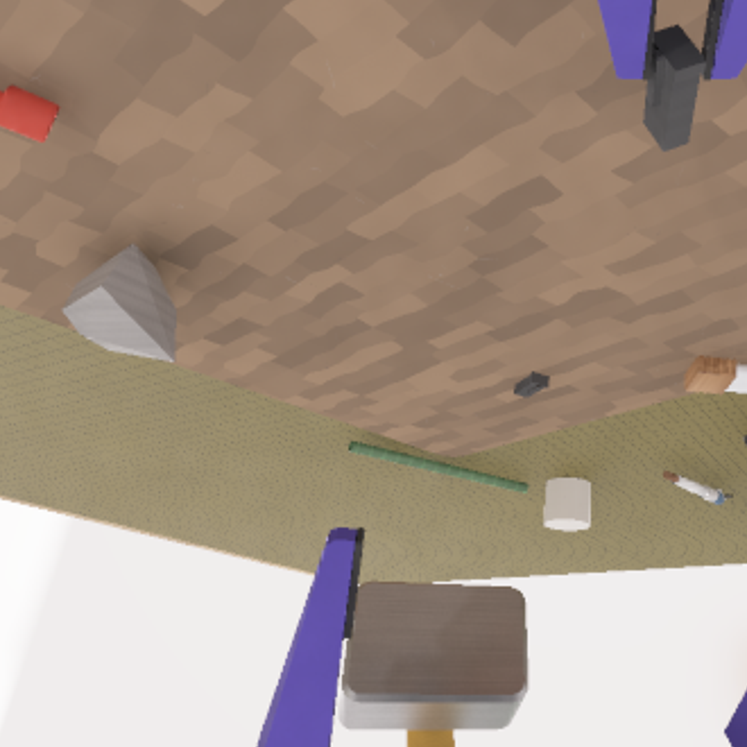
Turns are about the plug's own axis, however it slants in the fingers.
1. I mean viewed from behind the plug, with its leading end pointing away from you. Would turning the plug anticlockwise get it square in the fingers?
no
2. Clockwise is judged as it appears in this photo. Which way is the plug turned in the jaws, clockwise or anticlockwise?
anticlockwise
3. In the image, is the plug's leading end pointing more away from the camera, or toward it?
away
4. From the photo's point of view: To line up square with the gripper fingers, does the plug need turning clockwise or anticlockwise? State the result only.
clockwise
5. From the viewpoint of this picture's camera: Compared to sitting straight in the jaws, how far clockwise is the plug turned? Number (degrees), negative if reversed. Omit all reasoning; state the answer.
-25
